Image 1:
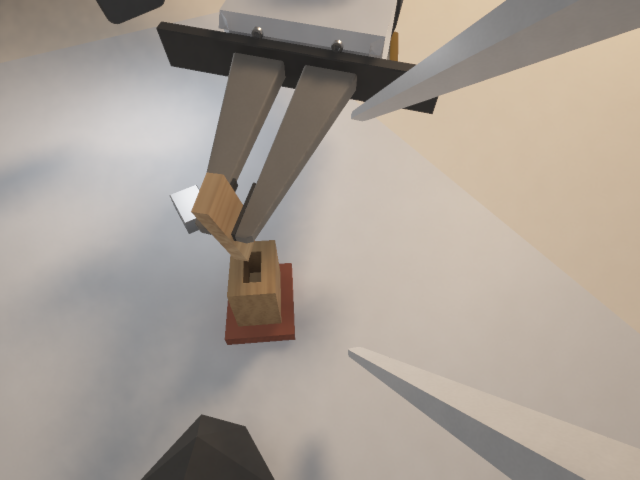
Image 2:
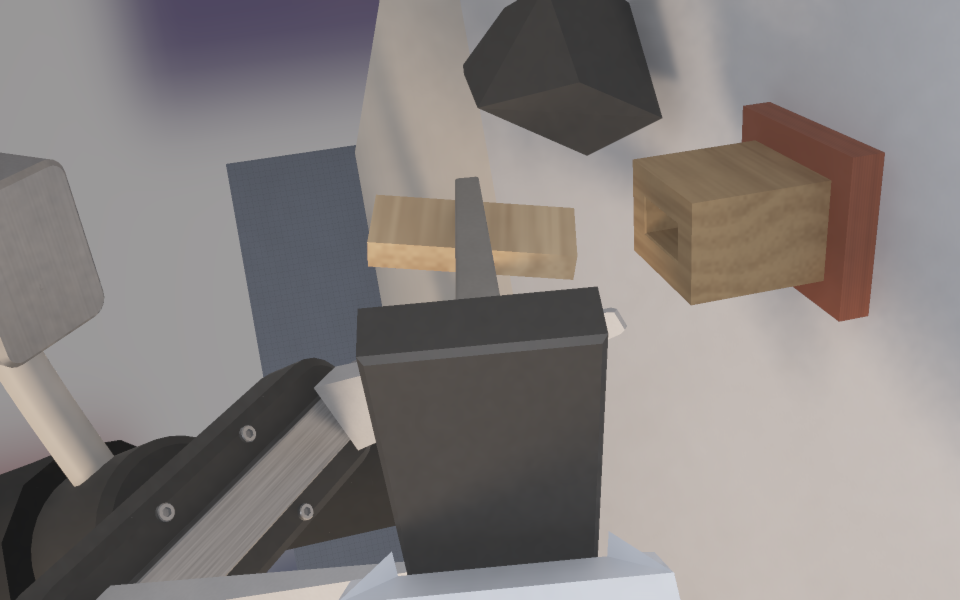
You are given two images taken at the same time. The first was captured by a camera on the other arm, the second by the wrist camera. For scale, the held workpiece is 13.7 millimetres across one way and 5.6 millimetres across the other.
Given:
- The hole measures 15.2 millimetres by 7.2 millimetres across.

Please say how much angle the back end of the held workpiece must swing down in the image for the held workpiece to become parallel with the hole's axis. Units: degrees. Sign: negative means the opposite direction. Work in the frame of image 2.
+13
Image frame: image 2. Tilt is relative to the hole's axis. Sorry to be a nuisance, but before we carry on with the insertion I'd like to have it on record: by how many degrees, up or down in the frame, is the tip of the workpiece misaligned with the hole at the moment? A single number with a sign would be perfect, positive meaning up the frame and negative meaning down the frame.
-13°
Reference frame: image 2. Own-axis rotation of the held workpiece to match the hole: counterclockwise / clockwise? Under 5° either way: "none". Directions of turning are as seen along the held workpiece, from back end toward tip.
Counterclockwise
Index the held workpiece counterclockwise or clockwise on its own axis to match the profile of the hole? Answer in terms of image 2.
Counterclockwise
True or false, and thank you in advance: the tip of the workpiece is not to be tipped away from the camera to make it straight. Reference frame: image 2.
False
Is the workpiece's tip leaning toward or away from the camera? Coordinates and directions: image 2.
It's leaning toward the camera.
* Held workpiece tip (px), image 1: (246,243)
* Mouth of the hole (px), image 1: (252,266)
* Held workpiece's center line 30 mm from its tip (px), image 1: (216,204)
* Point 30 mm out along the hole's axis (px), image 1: (239,217)
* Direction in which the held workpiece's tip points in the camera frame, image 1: [0.14, 0.41, 0.90]
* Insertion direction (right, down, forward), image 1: [0.01, 0.63, 0.78]
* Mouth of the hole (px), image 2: (660,229)
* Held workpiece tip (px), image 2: (573,243)
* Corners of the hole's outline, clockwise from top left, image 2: (644,197), (677,224), (677,262), (644,233)
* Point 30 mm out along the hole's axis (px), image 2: (502,255)
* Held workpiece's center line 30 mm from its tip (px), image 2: (409,232)
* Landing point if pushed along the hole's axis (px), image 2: (658,228)
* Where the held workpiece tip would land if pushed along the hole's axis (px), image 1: (252,268)
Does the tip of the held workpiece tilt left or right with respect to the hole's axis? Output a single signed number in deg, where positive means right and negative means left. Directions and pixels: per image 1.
+12
